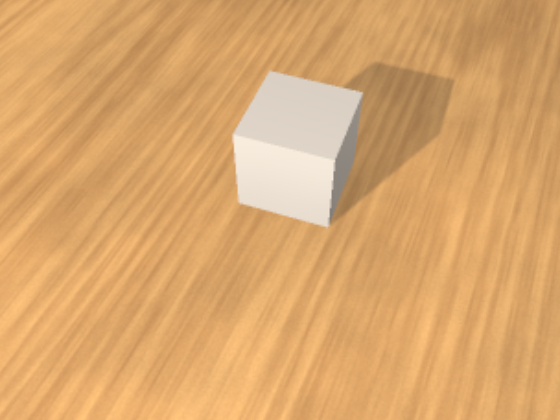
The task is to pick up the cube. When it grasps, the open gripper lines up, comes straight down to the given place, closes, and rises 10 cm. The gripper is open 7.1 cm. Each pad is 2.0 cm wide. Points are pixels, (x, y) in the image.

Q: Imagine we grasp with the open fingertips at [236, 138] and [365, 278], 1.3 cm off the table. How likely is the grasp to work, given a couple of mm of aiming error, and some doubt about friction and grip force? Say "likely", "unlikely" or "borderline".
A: unlikely
